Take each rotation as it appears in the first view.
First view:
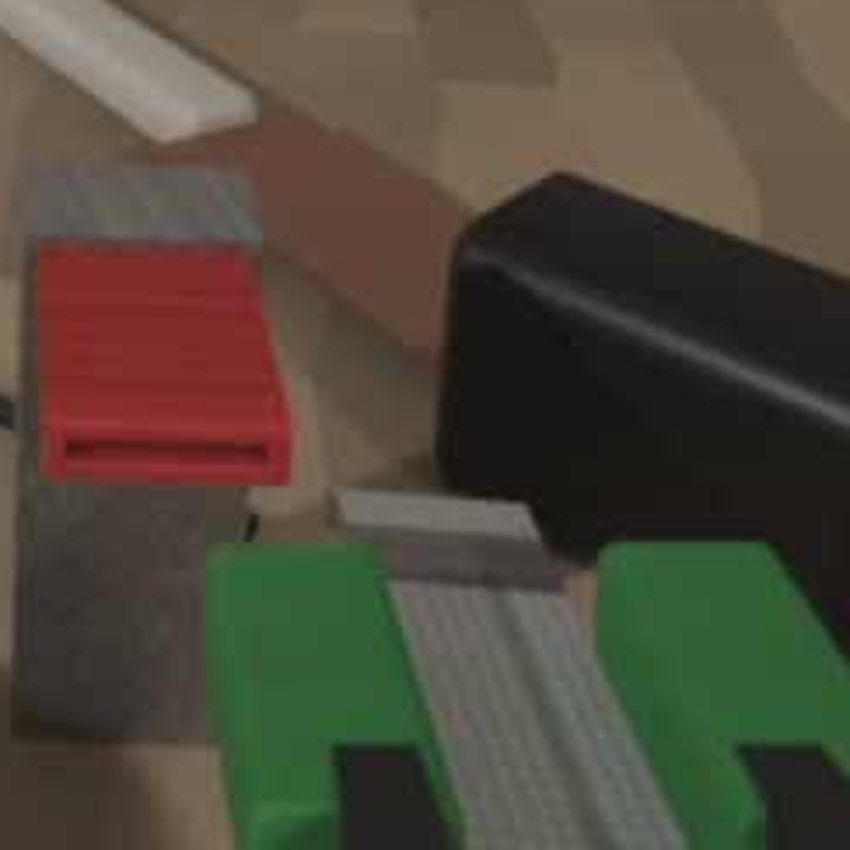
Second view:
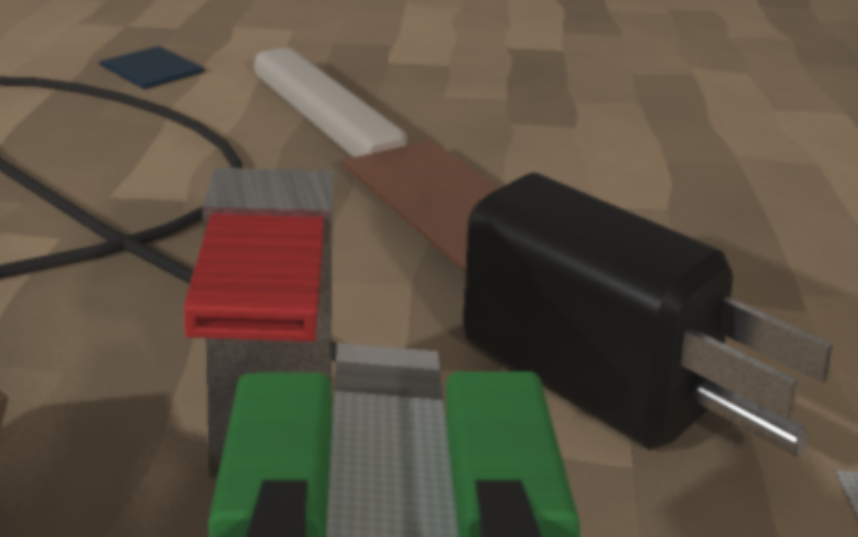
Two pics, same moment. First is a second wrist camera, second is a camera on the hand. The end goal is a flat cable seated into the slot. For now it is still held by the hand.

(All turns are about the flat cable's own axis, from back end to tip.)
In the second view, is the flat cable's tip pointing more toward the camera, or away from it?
away
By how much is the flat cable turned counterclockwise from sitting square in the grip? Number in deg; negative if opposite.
-6
